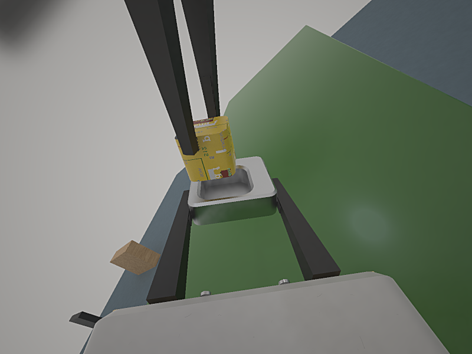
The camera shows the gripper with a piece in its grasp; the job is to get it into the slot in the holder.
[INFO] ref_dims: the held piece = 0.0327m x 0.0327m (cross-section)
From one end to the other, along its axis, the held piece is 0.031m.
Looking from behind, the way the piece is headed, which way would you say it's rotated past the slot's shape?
Clockwise.

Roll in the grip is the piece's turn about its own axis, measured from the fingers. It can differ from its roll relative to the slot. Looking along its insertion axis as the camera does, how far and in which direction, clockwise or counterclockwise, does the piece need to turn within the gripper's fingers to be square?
It needs to turn 14° clockwise in the fingers.

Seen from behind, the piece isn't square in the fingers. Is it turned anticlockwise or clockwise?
anticlockwise

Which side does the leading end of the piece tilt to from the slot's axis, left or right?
Right

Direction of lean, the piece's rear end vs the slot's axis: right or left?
Left

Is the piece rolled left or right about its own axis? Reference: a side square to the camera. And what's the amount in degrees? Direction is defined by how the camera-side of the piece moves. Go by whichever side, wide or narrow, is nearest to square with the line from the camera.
14° left
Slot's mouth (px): [224, 180]
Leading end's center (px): [214, 167]
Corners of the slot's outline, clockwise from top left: [201, 171], [245, 165], [252, 191], [198, 199]
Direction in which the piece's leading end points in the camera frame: [0.18, 0.81, 0.56]
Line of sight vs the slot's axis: 56°
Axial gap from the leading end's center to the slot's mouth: 13 mm
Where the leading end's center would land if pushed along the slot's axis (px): [216, 181]
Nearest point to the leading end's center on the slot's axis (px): [222, 166]
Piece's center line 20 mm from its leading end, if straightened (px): [209, 142]
